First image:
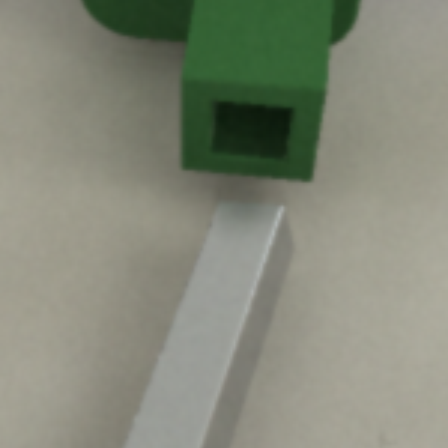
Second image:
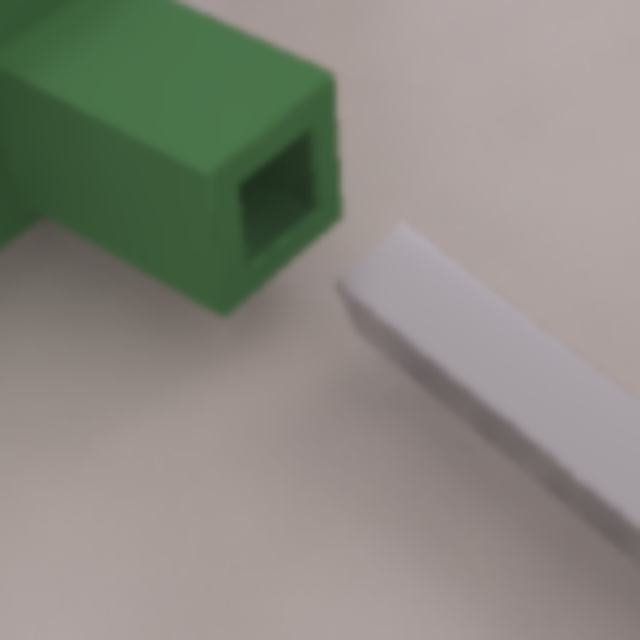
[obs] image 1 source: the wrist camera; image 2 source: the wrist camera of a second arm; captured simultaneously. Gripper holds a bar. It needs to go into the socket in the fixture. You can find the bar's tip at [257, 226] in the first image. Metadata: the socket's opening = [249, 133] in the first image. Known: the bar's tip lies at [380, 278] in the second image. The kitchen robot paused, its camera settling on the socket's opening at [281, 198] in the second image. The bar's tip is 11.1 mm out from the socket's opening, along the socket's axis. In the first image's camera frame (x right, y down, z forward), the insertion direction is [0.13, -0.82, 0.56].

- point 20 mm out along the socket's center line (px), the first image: [236, 244]

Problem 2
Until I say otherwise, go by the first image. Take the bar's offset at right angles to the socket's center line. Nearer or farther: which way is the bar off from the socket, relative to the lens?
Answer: Farther

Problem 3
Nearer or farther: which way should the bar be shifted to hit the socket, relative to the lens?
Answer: Nearer
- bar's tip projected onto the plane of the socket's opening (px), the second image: [300, 236]

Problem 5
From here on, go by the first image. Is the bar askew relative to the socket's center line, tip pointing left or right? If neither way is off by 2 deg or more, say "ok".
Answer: right

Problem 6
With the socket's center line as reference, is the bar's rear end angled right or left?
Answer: left
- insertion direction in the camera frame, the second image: [-0.73, -0.45, 0.50]
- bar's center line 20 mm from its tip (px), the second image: [510, 381]
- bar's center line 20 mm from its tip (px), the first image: [216, 339]
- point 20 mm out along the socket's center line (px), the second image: [432, 276]
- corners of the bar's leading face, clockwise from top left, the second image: [333, 281], [404, 220], [424, 276], [356, 335]
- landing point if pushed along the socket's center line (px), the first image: [263, 167]

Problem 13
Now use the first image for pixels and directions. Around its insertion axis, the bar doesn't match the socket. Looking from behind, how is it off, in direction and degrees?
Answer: Counter-clockwise by 15°

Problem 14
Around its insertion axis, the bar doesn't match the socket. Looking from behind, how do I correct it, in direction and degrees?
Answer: Clockwise by 15°

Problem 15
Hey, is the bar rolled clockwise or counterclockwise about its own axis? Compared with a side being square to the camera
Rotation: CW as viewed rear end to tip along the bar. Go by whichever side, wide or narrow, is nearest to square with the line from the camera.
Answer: counterclockwise
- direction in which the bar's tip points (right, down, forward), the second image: [-0.59, -0.56, 0.58]
